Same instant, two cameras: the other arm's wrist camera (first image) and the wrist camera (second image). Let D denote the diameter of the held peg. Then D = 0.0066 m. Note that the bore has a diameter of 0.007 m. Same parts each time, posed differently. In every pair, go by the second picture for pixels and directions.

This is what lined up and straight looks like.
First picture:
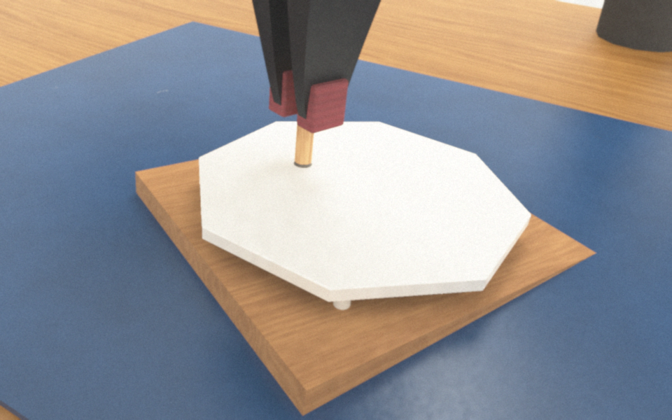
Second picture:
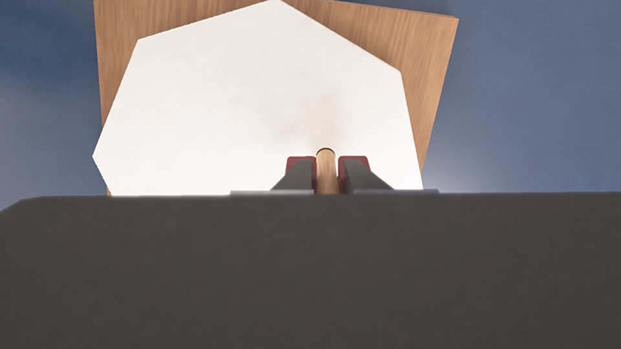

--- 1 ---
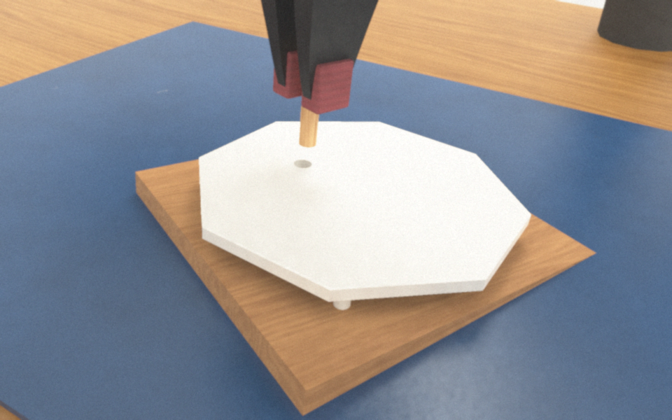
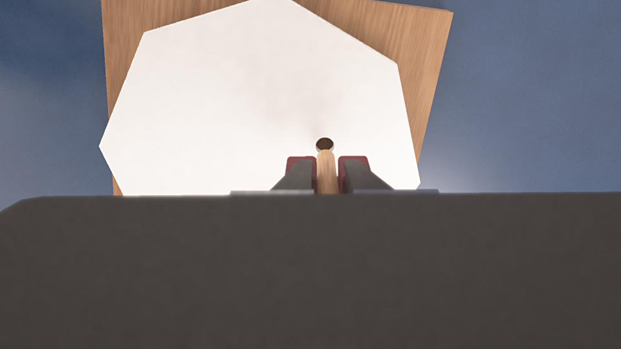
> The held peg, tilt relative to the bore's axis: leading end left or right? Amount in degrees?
0°
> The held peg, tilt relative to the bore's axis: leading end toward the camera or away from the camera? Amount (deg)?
0°
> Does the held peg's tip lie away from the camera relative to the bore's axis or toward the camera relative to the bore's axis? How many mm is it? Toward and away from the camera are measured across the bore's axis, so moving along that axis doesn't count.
away, 2 mm

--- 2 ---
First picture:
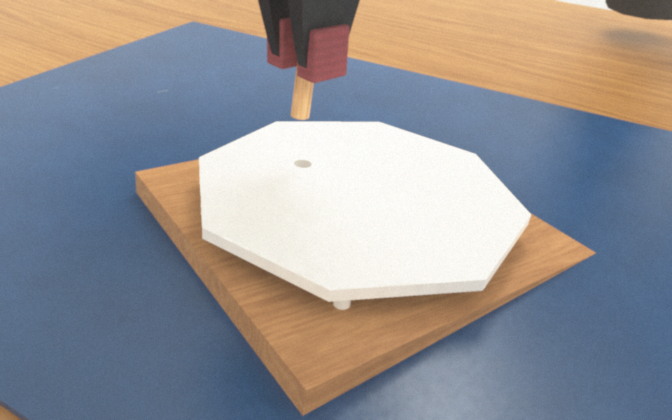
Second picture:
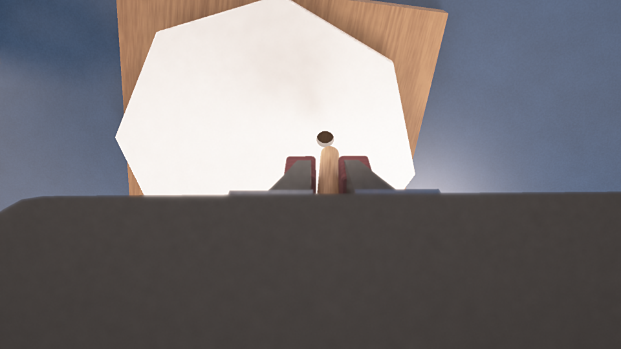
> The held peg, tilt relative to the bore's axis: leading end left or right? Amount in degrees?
right, 2°
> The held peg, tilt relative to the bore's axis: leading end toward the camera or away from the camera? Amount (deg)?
toward, 3°
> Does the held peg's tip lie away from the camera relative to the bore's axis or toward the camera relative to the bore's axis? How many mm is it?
toward, 2 mm

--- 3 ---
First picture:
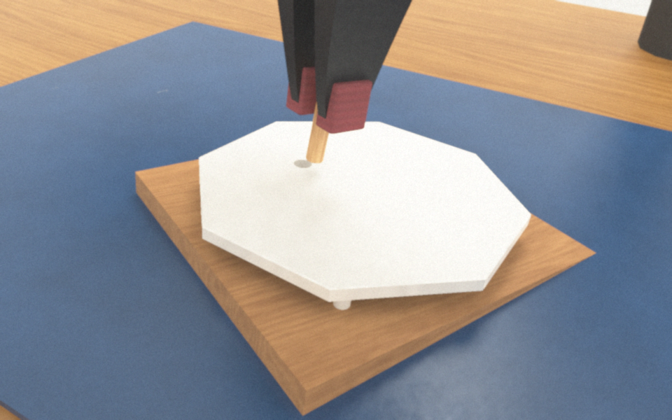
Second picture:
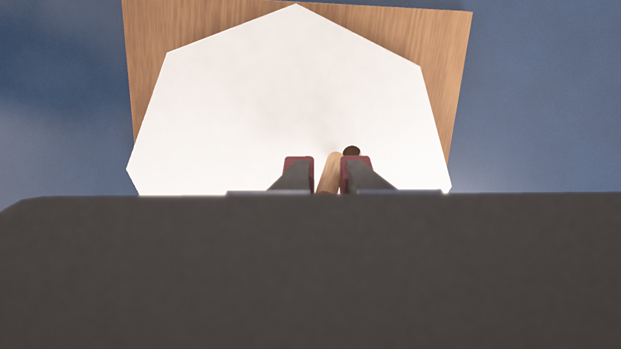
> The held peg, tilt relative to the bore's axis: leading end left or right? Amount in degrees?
right, 8°

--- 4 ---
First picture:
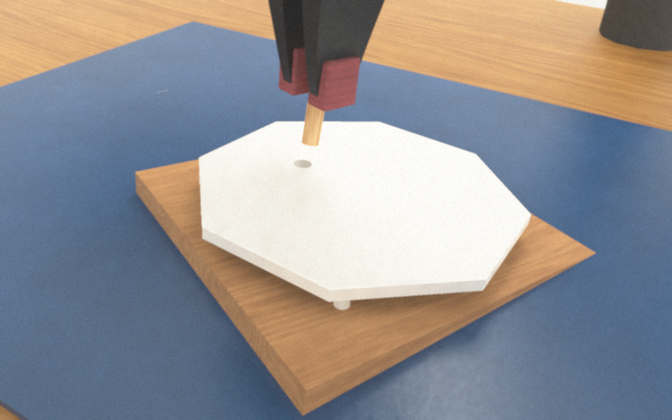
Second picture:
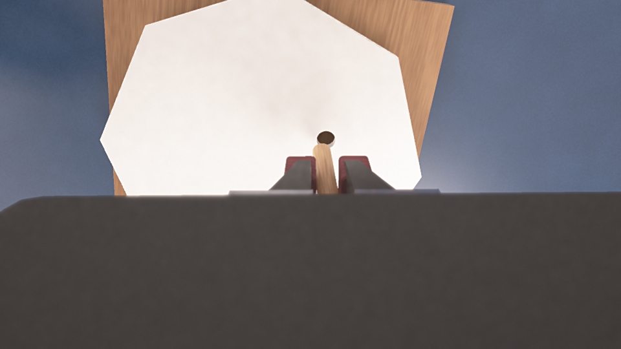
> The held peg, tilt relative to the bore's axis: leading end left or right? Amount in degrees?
left, 3°
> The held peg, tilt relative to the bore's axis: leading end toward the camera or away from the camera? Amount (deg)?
toward, 9°
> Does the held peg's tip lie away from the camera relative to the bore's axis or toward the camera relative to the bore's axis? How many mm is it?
away, 1 mm

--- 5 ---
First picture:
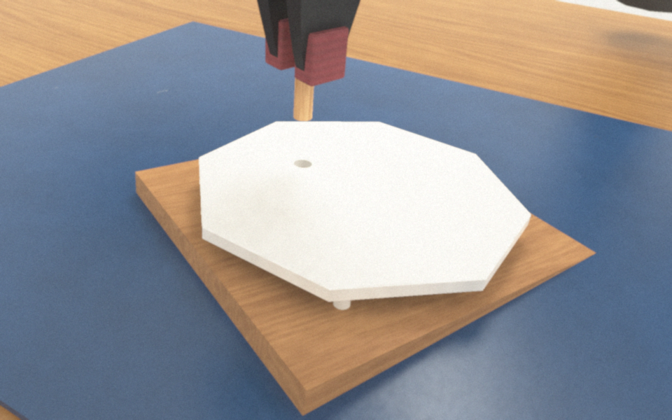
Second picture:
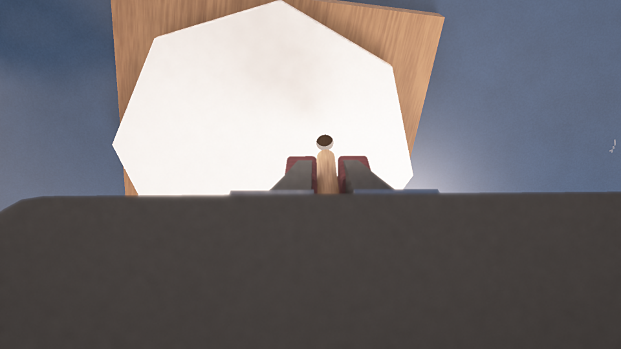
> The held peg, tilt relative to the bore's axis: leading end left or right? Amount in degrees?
right, 1°
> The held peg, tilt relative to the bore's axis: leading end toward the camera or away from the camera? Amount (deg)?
away, 3°
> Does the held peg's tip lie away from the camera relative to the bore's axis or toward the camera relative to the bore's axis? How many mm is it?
toward, 2 mm
